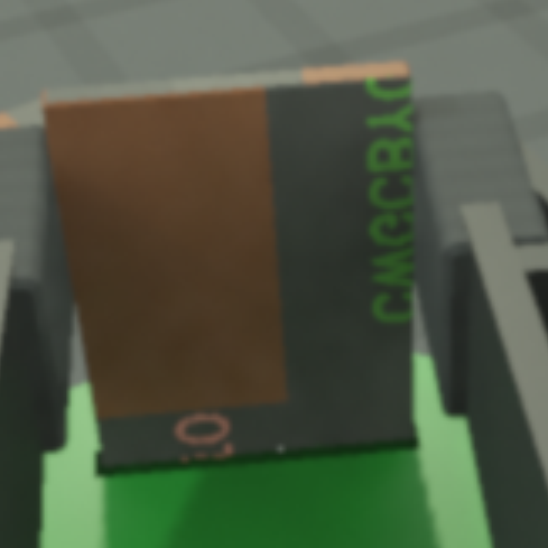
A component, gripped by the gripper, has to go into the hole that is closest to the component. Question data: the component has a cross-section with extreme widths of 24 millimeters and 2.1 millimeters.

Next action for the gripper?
It's lined up and straight, so guide it straight in.

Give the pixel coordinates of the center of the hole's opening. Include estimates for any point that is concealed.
(257, 449)

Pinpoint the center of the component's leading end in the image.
(258, 444)

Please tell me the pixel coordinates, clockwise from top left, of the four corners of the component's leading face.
(102, 449), (411, 421), (415, 439), (102, 467)

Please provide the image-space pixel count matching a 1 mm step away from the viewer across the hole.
8.8

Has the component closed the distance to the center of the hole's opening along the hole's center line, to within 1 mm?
Yes

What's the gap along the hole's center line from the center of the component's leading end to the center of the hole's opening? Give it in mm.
0.2 mm

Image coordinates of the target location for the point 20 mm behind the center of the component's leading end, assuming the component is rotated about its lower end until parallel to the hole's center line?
(240, 232)

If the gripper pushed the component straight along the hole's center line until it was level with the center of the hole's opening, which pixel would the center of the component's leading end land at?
(259, 446)

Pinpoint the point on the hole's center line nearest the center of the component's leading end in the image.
(257, 448)

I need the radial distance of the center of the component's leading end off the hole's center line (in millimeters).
0.4
